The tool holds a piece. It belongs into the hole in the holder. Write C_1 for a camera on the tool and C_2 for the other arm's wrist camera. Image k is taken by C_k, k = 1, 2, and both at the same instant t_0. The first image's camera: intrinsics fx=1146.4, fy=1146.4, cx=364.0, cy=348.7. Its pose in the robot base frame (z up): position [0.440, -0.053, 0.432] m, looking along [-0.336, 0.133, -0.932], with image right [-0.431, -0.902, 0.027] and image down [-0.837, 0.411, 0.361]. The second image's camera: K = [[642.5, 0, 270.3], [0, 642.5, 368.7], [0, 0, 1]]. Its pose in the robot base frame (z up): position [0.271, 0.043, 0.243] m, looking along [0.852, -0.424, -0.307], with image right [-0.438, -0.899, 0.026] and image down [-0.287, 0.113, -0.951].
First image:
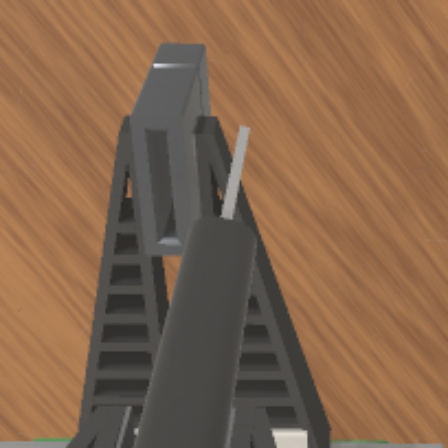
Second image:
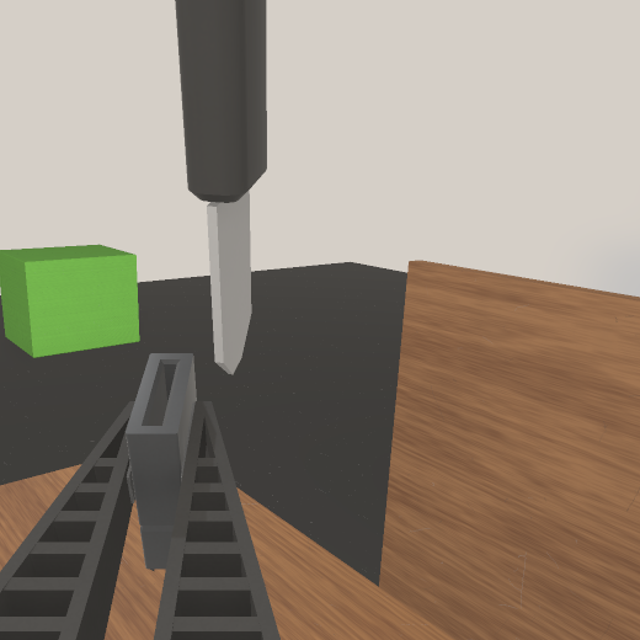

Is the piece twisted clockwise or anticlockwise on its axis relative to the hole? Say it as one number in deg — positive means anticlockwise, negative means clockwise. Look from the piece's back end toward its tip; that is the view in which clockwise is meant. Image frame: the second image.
-13
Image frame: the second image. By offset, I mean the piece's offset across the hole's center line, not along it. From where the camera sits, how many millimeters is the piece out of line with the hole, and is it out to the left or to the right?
17.1 mm, to the right
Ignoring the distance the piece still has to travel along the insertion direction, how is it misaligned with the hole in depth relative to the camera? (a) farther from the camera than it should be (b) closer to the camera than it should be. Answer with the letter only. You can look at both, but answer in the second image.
a
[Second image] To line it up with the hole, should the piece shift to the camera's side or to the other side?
the camera's side
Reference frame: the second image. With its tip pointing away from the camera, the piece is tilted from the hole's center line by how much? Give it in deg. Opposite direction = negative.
0
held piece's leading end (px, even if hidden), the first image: (238, 163)
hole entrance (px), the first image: (163, 188)
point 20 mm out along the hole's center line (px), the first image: (148, 234)
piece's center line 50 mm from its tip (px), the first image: (212, 293)
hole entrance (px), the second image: (162, 389)
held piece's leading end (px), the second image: (235, 365)
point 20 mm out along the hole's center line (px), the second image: (154, 310)
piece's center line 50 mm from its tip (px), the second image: (228, 146)
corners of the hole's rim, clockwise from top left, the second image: (163, 361), (176, 361), (161, 422), (146, 422)
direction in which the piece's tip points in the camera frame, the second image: [0.00, 0.85, 0.53]
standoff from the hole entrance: 2.2 mm
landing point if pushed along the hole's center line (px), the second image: (235, 373)
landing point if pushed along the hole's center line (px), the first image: (239, 158)
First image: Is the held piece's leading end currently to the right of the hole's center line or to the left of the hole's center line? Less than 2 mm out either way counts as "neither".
right
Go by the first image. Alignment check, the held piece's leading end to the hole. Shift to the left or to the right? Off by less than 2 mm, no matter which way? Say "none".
left
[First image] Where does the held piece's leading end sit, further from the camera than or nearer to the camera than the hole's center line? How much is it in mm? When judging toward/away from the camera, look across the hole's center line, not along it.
nearer, 11.4 mm
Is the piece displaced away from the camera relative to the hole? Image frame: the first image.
No
